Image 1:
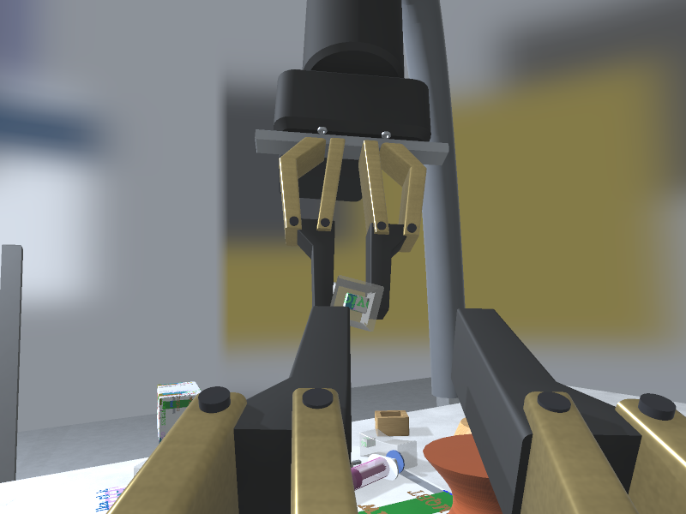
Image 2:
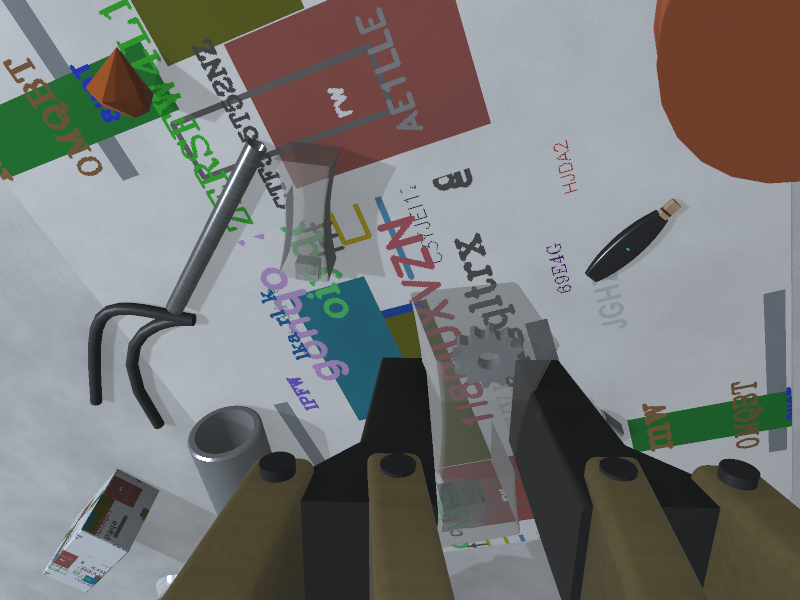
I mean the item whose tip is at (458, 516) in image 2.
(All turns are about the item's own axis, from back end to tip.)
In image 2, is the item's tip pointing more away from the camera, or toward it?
away

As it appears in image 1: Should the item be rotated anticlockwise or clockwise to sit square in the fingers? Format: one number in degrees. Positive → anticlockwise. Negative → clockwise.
+12
